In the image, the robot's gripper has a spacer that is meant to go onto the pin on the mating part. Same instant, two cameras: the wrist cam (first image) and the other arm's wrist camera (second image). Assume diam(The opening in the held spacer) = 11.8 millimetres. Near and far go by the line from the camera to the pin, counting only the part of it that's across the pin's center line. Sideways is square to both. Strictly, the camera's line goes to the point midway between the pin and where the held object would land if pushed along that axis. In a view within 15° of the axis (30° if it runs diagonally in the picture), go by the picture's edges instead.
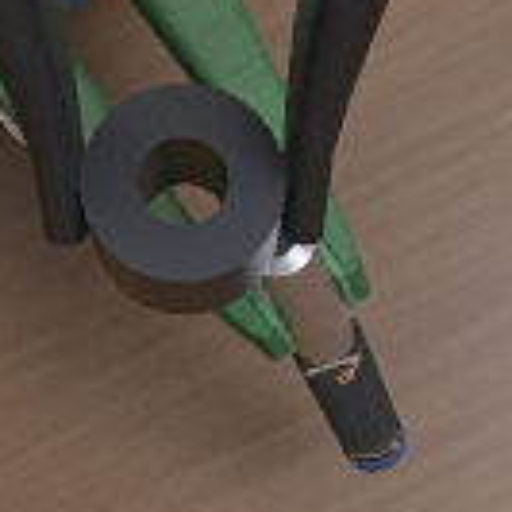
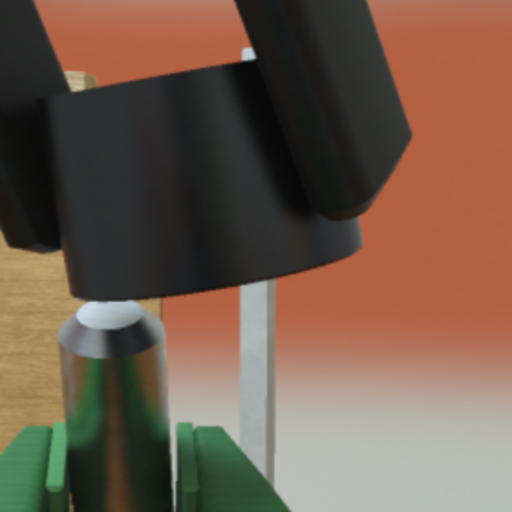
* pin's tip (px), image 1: (277, 238)
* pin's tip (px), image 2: (109, 313)
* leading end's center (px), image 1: (185, 224)
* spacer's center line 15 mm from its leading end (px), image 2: (187, 107)
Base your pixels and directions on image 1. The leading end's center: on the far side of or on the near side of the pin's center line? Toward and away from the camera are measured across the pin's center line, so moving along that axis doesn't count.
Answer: far side
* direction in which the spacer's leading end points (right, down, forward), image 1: [0.00, 0.16, 0.99]
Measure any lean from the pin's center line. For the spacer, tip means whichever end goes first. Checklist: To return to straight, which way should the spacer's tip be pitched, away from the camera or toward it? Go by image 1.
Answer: The tip should be pitched 18.7° toward the camera.
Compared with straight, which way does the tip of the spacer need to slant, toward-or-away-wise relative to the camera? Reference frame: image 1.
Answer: Toward the camera
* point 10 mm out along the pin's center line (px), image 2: (103, 218)
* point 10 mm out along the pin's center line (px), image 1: (260, 202)
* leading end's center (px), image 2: (216, 270)
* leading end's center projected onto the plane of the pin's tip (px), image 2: (218, 339)
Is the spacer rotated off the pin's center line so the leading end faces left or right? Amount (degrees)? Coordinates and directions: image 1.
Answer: left, 9.3 degrees
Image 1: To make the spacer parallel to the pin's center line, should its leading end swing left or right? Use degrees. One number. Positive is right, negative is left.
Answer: 9.3
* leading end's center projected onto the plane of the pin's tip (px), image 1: (199, 248)
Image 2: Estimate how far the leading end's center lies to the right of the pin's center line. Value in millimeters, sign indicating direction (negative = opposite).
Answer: 10.1
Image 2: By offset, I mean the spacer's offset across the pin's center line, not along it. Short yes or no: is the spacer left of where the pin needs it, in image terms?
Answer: No
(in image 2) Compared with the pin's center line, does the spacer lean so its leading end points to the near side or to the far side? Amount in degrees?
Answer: near side, 19.7 degrees
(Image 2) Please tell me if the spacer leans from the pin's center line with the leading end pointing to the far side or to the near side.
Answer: near side
